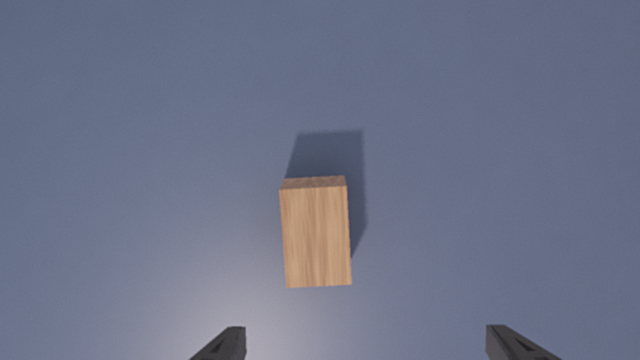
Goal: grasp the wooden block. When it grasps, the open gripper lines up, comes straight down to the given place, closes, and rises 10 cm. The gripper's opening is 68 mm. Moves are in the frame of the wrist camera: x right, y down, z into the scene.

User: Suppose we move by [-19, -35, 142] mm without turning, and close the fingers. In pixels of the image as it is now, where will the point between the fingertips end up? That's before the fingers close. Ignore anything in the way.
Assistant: [309, 199]

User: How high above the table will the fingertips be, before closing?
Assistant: 8 mm

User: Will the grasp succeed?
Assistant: Yes.
